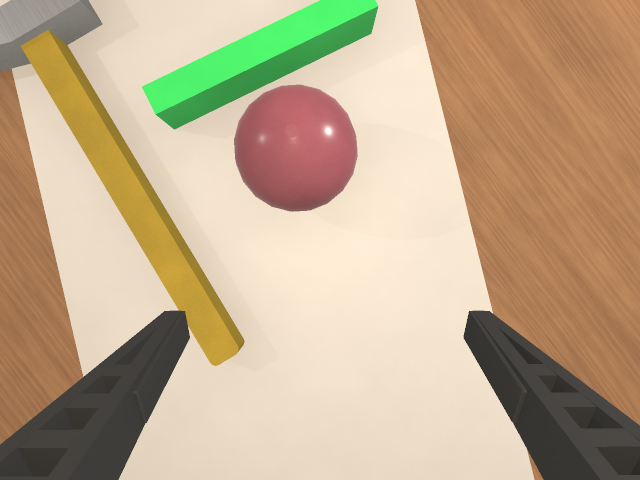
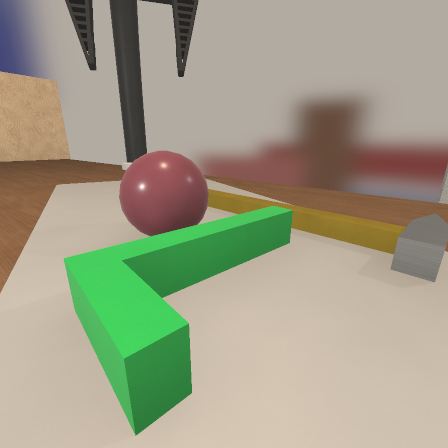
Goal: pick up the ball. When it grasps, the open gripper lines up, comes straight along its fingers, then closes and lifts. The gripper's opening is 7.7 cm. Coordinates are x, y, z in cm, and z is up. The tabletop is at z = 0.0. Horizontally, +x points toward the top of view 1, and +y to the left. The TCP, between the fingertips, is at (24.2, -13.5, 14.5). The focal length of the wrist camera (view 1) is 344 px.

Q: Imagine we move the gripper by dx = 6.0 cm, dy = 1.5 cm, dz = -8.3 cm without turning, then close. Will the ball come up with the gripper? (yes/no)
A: no

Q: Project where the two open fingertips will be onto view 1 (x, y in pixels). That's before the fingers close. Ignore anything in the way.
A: (220, 171) and (368, 171)

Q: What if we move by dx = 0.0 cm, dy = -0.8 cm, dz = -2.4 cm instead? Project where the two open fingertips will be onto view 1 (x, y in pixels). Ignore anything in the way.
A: (237, 308) and (459, 308)

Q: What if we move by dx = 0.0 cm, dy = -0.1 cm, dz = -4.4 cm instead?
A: (232, 299) and (422, 299)

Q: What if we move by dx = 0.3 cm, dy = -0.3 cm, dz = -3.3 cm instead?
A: (230, 295) and (436, 295)

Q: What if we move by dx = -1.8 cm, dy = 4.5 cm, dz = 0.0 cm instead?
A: (25, 390) and (305, 389)

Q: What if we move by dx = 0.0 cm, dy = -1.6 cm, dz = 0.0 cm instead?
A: (244, 324) and (521, 324)

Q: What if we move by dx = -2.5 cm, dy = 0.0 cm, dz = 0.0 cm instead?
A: (187, 416) and (466, 416)

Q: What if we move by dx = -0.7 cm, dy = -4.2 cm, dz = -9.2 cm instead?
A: (329, 298) and (471, 298)
